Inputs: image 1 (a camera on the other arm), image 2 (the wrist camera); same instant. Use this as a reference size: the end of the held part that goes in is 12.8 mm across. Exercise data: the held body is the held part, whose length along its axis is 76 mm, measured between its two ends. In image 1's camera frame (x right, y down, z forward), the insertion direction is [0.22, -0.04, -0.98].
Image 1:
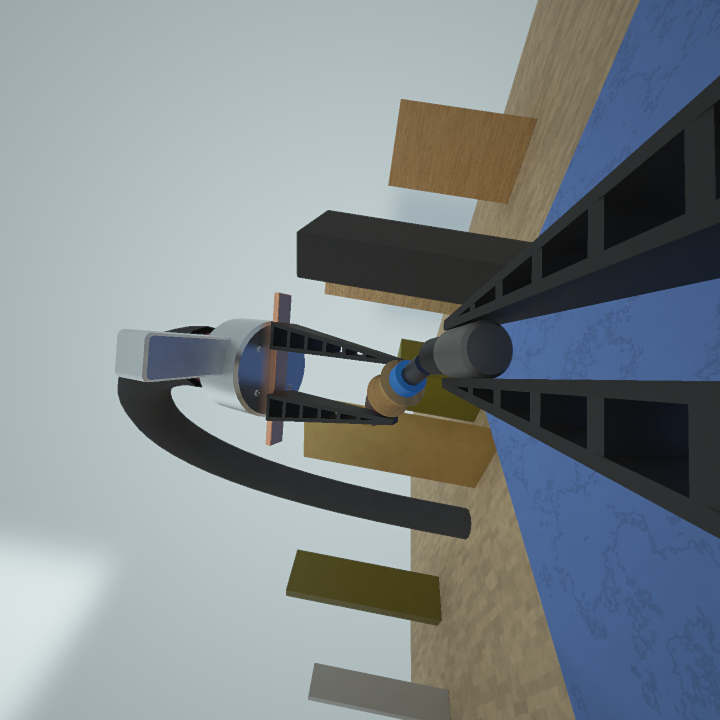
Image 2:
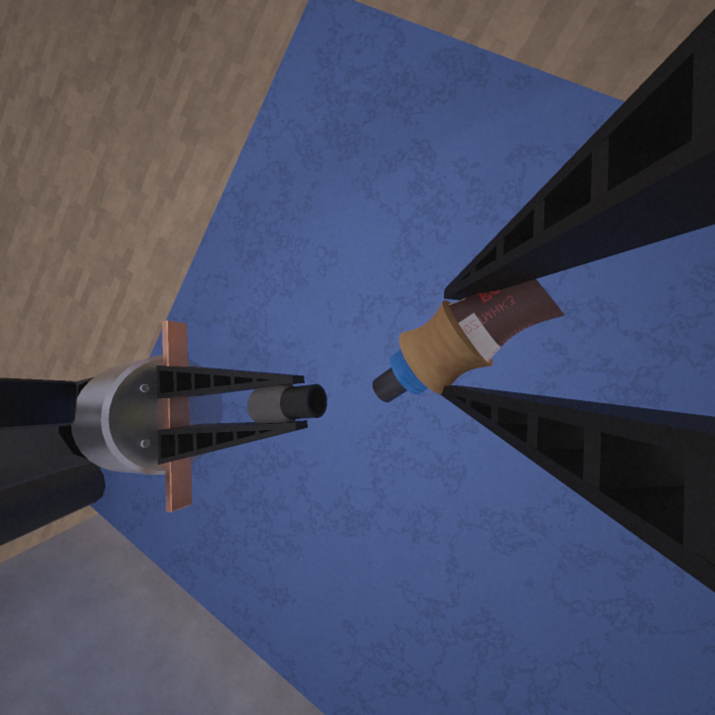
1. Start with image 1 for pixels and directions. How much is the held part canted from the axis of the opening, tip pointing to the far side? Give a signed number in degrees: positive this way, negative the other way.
13
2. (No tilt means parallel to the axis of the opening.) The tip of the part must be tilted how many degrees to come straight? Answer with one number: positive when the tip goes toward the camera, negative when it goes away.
+13°
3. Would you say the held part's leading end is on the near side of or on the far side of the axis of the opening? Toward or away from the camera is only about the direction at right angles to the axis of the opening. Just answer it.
Far side
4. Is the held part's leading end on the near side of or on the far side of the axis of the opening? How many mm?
Far side, 7.9 mm
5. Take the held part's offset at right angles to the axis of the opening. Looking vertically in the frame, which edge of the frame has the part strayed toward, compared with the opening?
The bottom edge
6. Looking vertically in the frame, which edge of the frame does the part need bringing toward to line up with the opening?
The top edge
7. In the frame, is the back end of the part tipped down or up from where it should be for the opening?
down
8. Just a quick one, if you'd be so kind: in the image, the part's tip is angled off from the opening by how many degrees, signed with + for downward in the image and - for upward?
-23°
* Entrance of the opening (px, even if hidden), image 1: (435, 356)
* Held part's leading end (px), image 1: (424, 364)
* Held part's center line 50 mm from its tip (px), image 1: (386, 396)
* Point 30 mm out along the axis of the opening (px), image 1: (411, 359)
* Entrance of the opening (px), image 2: (317, 400)
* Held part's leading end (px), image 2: (381, 390)
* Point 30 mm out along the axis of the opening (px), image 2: (372, 396)
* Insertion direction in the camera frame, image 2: [-0.88, 0.13, 0.46]
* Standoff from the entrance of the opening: 30.9 mm
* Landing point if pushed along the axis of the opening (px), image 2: (327, 395)
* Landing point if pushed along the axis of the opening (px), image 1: (452, 361)
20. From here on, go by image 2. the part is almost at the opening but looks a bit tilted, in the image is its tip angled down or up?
its tip is angled down.
